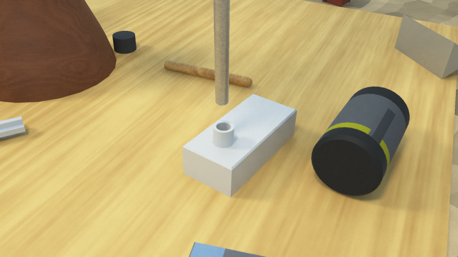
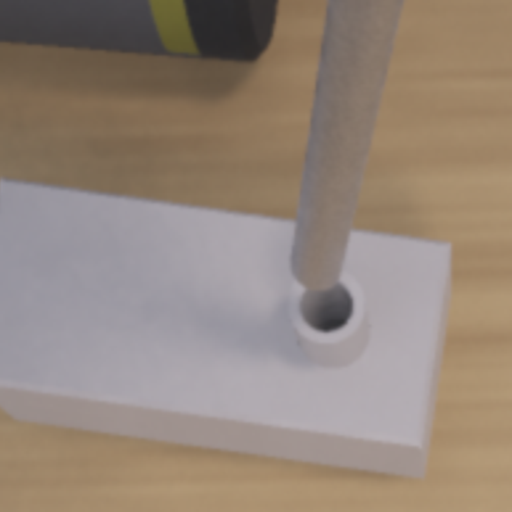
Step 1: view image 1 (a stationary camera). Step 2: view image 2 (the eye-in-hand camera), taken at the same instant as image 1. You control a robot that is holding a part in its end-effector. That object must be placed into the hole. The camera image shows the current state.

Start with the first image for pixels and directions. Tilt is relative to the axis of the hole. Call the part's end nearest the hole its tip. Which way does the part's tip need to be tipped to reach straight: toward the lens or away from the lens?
Toward the lens, by 13°.
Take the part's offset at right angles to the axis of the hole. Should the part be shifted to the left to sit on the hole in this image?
No
